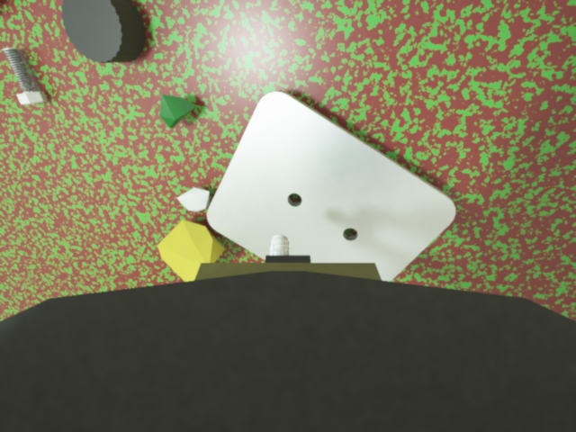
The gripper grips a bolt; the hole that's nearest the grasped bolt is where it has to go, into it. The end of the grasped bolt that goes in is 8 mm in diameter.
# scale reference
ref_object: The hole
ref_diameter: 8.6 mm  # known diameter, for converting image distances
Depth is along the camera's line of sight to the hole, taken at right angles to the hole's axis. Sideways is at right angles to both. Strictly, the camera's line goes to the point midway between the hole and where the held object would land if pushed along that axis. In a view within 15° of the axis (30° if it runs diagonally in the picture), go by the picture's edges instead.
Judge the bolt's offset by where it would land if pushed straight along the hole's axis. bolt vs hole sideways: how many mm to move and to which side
2.4 mm, left
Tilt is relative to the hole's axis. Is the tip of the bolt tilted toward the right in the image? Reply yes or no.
no
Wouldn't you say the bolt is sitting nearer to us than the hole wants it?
Yes
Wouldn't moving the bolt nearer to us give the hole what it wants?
No
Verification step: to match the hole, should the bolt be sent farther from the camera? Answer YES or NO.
YES
